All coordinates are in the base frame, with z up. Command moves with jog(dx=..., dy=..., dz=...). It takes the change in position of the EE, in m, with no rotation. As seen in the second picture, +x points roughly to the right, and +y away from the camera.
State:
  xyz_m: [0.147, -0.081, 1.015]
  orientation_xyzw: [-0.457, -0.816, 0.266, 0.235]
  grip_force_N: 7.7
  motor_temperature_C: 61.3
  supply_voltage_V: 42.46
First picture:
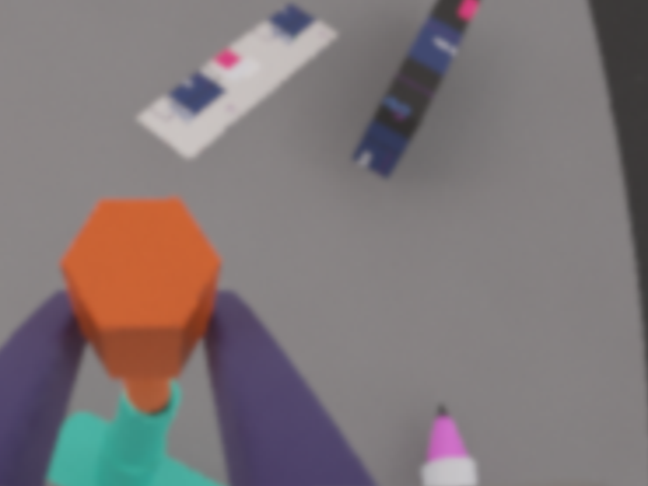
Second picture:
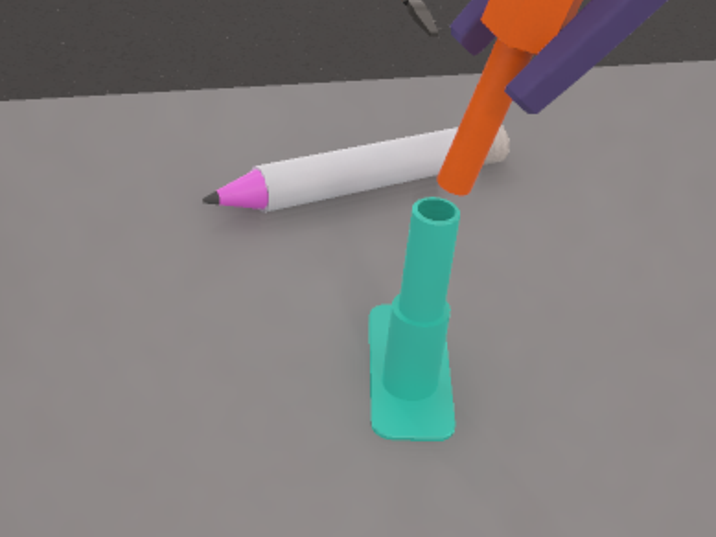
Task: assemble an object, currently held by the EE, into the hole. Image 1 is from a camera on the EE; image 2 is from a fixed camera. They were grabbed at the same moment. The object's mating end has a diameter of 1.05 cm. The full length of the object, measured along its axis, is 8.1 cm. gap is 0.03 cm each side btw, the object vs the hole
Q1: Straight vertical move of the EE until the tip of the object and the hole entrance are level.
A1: jog(dx=0.000, dy=0.000, dz=-0.010)
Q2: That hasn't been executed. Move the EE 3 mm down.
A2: jog(dx=0.000, dy=0.000, dz=-0.003)
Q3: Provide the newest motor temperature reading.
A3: 61.3 C
